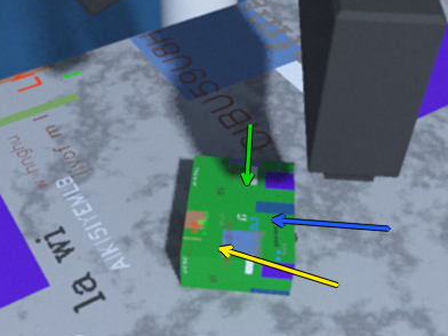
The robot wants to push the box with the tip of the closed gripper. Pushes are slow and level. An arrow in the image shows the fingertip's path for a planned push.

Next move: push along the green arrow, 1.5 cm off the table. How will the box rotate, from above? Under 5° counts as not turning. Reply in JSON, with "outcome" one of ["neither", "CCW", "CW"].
{"outcome": "neither"}
